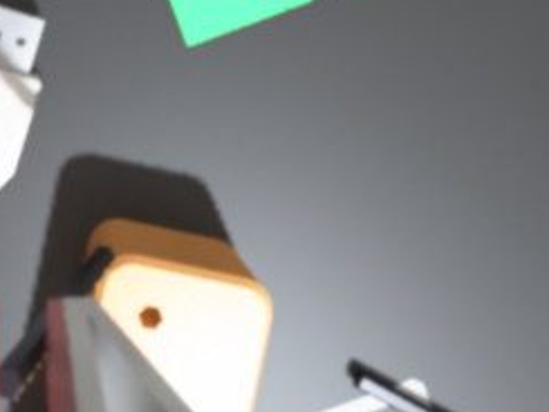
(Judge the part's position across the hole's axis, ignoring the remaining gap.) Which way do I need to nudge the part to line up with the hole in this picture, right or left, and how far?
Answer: Right, 4 mm
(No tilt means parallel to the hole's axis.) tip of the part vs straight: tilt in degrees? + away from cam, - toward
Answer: +11°
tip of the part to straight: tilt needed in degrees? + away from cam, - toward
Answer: -11°
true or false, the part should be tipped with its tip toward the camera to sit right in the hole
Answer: true
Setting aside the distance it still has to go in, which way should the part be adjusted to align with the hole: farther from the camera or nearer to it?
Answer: Farther
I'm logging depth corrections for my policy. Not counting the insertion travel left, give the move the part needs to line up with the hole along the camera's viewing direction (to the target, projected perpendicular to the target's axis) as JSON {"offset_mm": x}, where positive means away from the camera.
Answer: {"offset_mm": 18}
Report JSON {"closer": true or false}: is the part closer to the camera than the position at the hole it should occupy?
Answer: {"closer": true}
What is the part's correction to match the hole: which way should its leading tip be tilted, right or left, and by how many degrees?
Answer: Left, 18 degrees
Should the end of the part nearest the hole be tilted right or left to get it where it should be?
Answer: left
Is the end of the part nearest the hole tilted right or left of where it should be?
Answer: right
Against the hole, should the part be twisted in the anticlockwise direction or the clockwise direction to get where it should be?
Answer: clockwise
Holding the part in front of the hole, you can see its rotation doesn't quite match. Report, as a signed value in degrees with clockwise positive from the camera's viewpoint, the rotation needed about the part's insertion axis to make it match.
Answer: +12 degrees
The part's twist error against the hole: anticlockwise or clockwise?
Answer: The twist error is anticlockwise.
